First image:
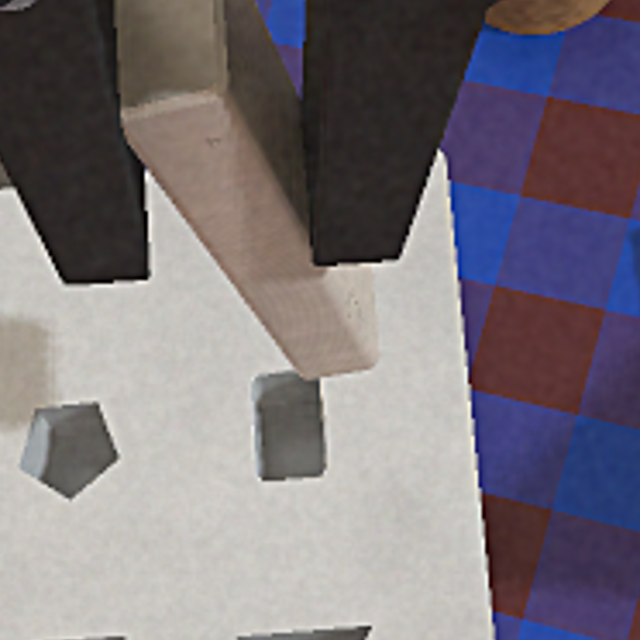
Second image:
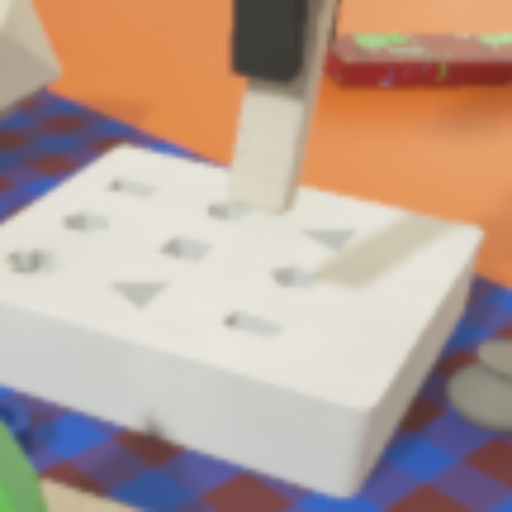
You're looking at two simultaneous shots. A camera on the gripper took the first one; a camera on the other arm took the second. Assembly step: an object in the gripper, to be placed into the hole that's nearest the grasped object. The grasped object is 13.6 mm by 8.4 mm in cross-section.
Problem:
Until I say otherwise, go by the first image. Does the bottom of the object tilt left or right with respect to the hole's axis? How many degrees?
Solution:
Right, 10 degrees
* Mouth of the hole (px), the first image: (288, 425)
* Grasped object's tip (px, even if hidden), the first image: (335, 312)
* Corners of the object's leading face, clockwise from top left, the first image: (295, 261), (365, 247), (375, 365), (304, 377)
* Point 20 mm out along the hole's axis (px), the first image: (273, 369)
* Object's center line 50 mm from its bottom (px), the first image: (170, 32)
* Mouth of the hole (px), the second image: (253, 323)
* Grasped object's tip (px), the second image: (260, 205)
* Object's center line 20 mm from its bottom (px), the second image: (277, 110)
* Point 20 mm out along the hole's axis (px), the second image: (263, 246)
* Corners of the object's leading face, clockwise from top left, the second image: (227, 202), (239, 196), (292, 209), (281, 215)
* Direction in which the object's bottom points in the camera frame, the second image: [-0.12, 0.87, 0.47]
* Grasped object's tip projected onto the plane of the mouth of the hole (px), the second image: (243, 337)
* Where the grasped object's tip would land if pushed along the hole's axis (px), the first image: (346, 414)
